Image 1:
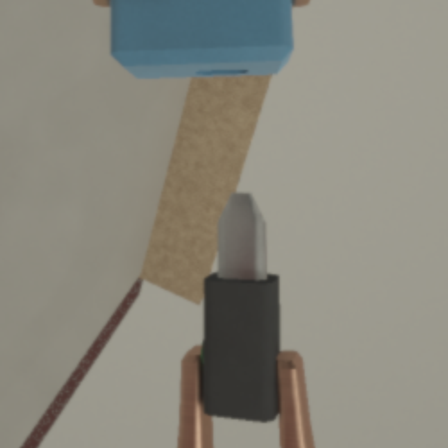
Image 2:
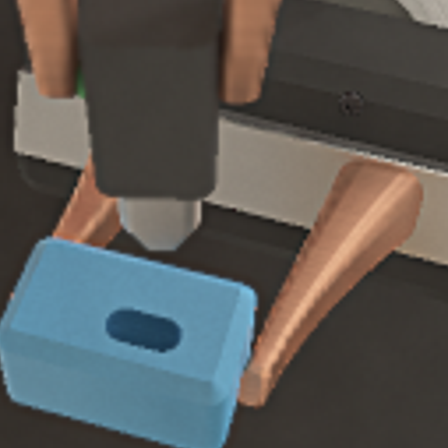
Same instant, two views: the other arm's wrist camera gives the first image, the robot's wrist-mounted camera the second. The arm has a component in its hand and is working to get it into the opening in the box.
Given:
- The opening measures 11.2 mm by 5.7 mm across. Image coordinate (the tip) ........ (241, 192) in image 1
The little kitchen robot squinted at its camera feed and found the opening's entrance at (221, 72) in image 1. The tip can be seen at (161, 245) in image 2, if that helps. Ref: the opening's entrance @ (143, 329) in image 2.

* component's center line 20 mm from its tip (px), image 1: (242, 298)
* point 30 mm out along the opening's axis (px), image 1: (226, 222)
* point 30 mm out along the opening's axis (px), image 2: (139, 202)
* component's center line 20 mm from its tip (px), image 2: (156, 139)
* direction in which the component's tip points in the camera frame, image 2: [0.04, 0.61, 0.79]
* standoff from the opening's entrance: 24.4 mm
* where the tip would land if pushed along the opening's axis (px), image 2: (161, 344)
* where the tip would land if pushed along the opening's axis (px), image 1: (237, 72)
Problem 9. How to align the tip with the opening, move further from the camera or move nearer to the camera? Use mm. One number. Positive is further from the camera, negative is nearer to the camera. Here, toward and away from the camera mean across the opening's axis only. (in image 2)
2.5
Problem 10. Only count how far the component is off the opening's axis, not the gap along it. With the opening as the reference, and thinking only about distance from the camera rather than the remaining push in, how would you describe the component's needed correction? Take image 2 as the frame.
Further from the camera
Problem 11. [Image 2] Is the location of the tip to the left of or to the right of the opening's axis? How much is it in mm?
2.6 mm right
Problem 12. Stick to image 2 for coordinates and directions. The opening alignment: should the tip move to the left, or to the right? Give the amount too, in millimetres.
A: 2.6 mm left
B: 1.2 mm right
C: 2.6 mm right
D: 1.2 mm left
A
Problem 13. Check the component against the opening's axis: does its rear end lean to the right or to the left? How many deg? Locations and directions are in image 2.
1° left
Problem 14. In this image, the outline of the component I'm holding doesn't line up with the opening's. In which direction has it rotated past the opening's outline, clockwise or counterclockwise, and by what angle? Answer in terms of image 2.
Counterclockwise, 13°.
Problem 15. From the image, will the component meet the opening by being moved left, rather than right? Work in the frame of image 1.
Yes
